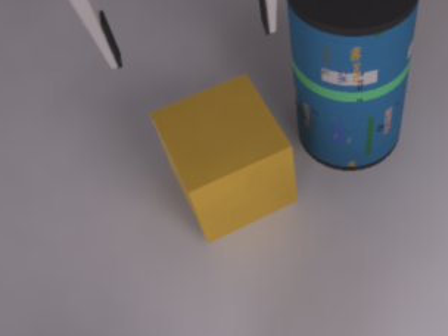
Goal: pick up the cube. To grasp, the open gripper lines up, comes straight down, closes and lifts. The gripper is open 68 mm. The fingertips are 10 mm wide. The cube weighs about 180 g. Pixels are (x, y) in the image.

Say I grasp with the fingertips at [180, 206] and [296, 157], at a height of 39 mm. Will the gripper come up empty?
No.
